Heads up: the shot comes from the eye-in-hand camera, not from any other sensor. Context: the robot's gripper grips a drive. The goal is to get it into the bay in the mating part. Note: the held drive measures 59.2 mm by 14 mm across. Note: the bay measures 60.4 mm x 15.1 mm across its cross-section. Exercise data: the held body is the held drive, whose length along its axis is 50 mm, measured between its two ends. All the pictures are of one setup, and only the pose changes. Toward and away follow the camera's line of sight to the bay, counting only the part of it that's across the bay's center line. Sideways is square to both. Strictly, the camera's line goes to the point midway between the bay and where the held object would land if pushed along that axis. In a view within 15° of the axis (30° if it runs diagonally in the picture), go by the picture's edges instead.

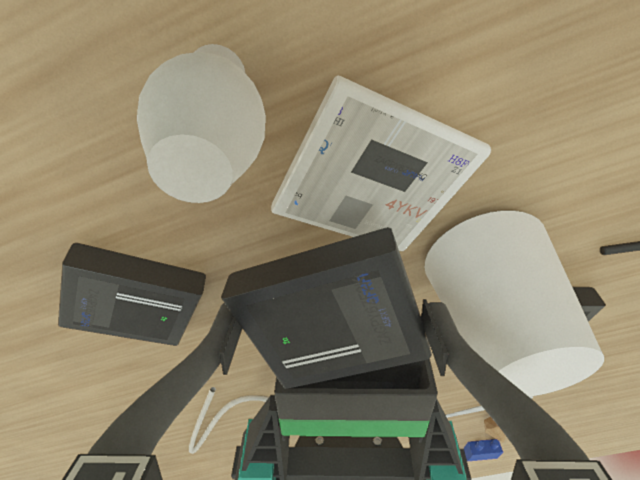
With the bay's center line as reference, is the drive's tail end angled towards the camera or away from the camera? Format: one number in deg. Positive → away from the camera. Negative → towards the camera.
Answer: 2.8
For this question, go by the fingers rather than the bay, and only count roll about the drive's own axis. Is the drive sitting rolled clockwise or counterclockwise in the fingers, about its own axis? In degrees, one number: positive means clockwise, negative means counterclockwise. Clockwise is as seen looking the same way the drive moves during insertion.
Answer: 0.8
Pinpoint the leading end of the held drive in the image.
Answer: (353, 359)
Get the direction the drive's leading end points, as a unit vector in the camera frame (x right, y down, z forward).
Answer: [0.36, 0.78, 0.51]
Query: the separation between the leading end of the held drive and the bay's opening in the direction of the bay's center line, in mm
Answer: 12.9 mm

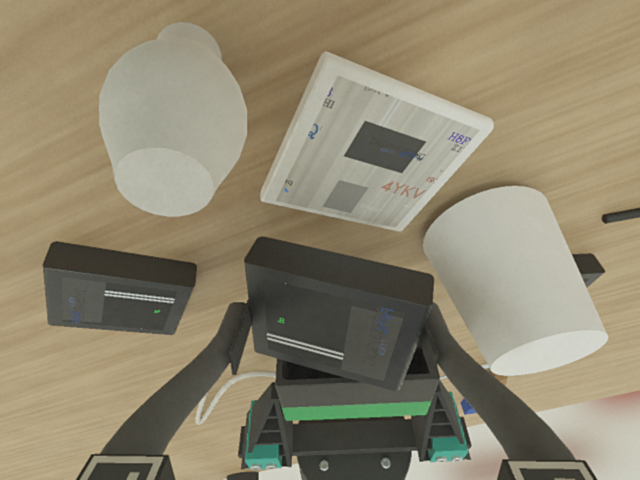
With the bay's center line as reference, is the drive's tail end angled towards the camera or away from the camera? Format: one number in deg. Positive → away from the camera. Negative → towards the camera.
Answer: 3.6
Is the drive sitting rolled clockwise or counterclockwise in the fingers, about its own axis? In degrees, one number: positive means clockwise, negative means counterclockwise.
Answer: 14.2
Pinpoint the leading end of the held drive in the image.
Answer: (328, 356)
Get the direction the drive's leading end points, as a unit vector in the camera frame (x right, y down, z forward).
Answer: [-0.05, 0.75, 0.66]
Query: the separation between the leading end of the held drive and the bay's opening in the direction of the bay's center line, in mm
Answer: 5.3 mm

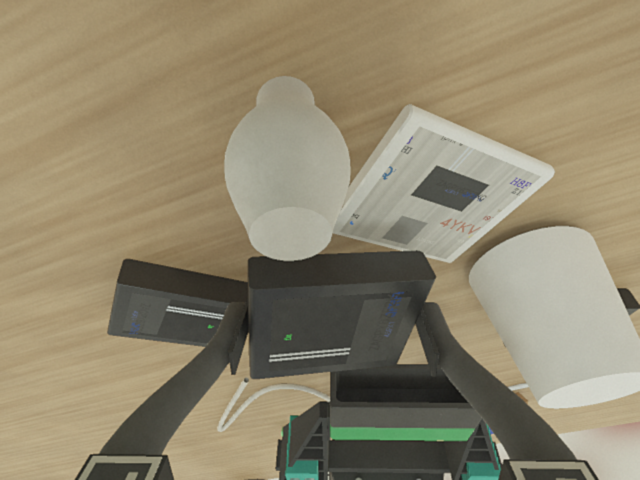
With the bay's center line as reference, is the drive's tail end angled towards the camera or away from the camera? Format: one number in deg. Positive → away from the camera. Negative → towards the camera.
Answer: 4.4
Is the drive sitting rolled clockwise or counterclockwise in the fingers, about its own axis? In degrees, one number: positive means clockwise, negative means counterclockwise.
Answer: -11.3
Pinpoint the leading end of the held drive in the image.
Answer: (324, 356)
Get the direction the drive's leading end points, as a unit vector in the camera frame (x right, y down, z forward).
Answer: [-0.11, 0.75, 0.65]
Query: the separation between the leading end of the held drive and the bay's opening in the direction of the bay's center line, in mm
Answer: 20.4 mm

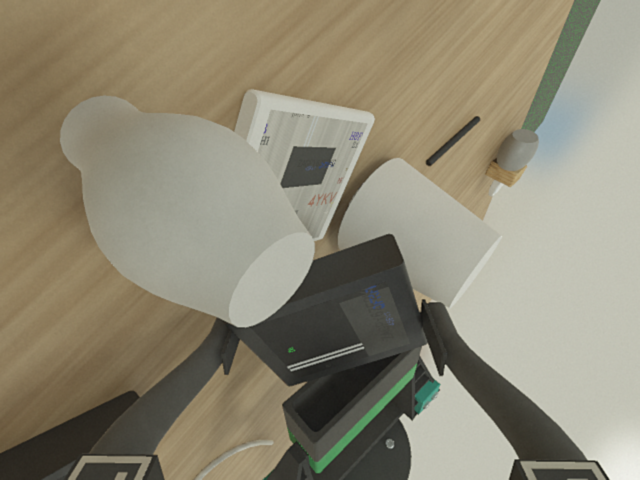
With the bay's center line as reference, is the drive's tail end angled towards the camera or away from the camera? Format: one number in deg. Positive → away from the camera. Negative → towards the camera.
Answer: -5.2
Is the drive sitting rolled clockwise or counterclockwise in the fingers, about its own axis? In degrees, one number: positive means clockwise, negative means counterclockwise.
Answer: -9.7
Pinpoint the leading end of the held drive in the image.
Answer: (352, 350)
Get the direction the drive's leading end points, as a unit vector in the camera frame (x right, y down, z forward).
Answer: [0.34, 0.65, 0.68]
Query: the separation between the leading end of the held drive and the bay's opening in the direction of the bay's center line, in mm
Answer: 9.4 mm

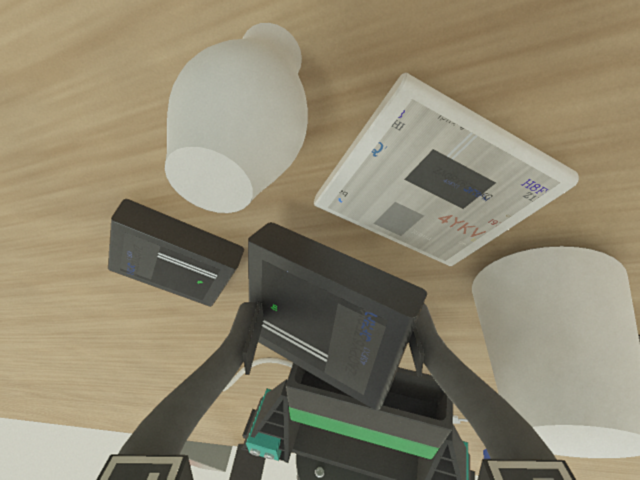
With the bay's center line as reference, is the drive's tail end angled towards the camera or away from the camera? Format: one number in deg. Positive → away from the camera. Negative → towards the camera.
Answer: 8.0
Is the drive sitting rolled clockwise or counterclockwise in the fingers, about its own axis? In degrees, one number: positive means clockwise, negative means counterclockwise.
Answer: 28.5
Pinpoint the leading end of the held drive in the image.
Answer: (317, 358)
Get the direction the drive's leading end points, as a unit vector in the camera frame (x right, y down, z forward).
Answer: [-0.11, 0.78, 0.61]
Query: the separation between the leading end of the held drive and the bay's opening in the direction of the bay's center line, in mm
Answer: 8.6 mm

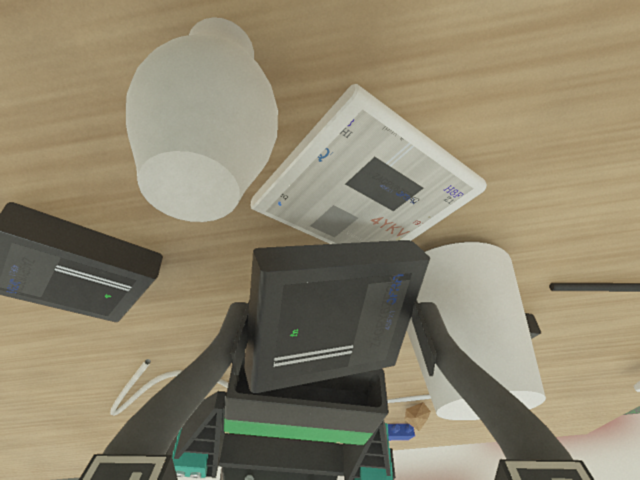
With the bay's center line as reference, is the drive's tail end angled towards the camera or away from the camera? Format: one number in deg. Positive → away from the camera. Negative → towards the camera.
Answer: 14.1
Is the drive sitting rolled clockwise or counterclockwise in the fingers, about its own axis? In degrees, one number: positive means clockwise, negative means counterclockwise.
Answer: -21.8
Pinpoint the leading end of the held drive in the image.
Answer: (323, 365)
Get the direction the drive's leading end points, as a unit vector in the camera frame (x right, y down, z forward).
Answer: [-0.14, 0.87, 0.47]
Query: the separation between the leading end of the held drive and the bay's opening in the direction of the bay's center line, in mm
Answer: 14.3 mm

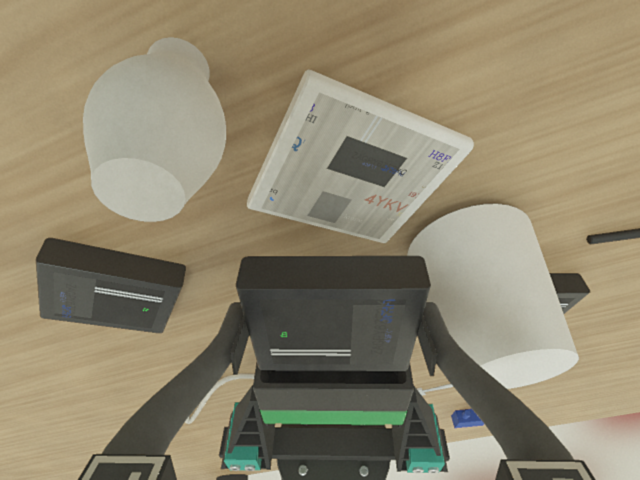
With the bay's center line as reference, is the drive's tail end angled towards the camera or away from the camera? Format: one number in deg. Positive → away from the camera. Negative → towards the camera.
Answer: 0.0
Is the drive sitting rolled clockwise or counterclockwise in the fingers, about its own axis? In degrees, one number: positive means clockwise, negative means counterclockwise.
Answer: 0.0
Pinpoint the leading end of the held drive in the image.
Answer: (332, 354)
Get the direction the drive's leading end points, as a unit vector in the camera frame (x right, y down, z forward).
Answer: [0.03, 0.72, 0.69]
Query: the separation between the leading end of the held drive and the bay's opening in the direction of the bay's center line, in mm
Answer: 9.8 mm

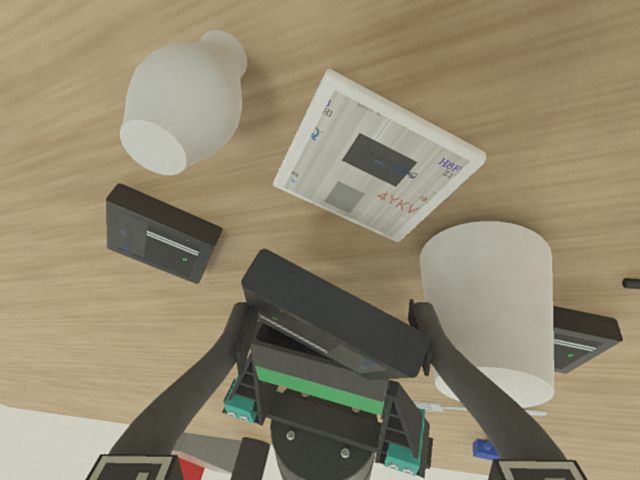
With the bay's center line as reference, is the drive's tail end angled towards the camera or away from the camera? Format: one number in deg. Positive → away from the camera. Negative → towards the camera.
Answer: -25.8
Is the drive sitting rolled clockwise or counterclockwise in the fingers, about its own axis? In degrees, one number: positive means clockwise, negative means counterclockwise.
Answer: 26.7
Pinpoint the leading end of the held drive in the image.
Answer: (316, 332)
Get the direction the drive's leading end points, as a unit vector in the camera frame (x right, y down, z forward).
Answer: [-0.13, 0.35, 0.93]
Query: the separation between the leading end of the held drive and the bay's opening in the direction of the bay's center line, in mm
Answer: 15.1 mm
